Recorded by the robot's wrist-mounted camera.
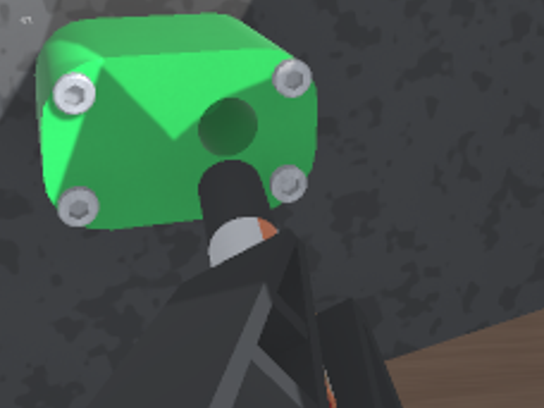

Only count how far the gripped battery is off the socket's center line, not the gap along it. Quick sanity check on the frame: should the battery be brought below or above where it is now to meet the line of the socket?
Above
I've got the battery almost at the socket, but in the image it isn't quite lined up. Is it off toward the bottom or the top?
bottom
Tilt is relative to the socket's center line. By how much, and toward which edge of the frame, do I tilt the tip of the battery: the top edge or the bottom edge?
8° toward the bottom edge
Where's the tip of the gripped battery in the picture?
(229, 186)
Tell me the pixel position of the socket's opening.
(228, 127)
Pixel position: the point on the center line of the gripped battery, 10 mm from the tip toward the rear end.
(239, 223)
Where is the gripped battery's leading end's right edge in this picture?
(259, 185)
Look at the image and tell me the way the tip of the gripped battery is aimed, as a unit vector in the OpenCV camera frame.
[-0.10, -0.36, 0.93]
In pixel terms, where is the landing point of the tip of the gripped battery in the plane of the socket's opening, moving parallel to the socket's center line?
(213, 162)
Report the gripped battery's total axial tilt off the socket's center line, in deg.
12
